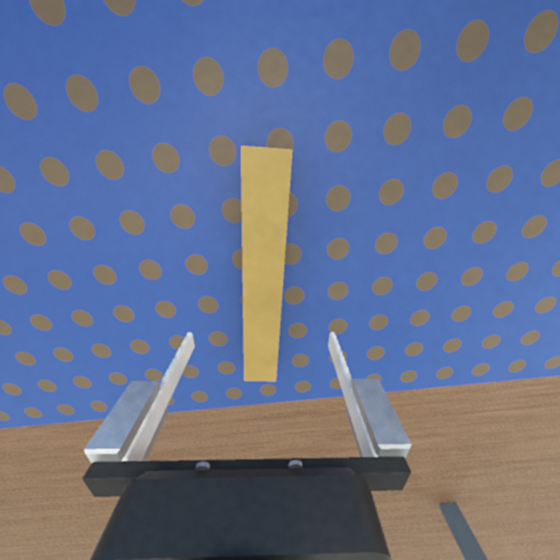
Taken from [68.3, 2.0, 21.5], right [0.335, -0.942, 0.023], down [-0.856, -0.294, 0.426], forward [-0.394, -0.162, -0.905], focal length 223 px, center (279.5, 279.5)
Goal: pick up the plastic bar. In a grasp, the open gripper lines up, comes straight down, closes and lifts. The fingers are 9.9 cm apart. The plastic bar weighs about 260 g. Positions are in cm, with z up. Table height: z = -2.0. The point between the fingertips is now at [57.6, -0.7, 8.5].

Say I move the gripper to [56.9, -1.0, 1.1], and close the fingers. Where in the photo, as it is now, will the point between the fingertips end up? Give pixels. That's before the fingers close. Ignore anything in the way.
[265, 297]

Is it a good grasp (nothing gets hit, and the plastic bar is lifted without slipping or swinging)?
No

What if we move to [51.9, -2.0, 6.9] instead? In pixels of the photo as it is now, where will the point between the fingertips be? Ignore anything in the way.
[257, 378]

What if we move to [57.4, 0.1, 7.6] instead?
[252, 331]

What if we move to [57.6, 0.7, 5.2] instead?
[248, 309]

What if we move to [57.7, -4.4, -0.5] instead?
[297, 294]
